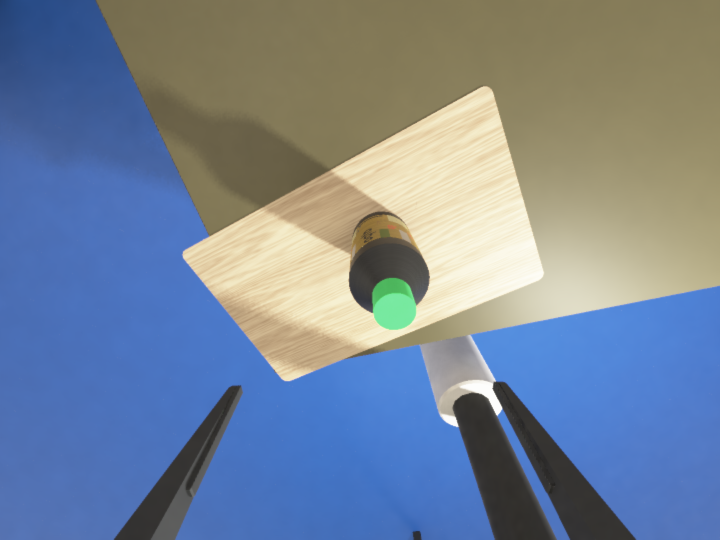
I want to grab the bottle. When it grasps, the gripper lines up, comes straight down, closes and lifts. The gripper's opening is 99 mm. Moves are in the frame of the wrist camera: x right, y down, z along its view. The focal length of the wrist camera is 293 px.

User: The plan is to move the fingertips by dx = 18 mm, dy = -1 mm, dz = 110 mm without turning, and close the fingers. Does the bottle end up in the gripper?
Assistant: No

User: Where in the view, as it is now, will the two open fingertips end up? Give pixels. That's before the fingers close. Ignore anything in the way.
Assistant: [323, 329] and [451, 327]

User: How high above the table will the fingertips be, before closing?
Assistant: 121 mm
